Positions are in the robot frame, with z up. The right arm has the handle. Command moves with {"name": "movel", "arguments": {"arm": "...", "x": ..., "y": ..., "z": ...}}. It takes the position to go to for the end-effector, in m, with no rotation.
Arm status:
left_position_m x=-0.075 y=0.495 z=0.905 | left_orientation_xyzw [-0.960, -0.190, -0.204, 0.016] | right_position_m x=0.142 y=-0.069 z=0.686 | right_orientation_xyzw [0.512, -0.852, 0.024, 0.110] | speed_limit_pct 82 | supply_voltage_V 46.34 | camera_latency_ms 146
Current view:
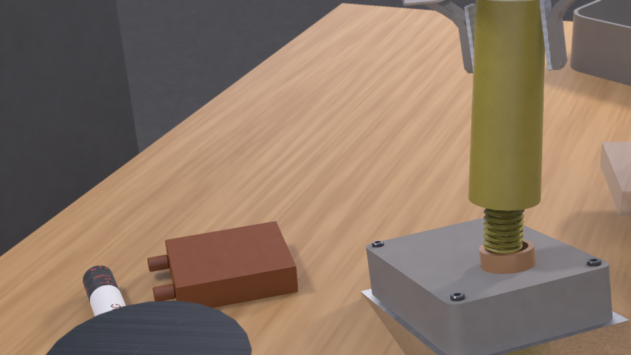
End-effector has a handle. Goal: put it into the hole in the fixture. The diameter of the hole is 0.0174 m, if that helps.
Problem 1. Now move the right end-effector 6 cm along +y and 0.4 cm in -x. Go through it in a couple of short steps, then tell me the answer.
Now at x=0.142 y=-0.069 z=0.686
Move by x=-0.004 y=0.060 z=0.000
x: 0.142 - 0.004 = 0.138
y: -0.069 + 0.060 = -0.009
z: 0.686 + 0.000 = 0.686
=> {"name": "movel", "arguments": {"arm": "right", "x": 0.138, "y": -0.009, "z": 0.686}}
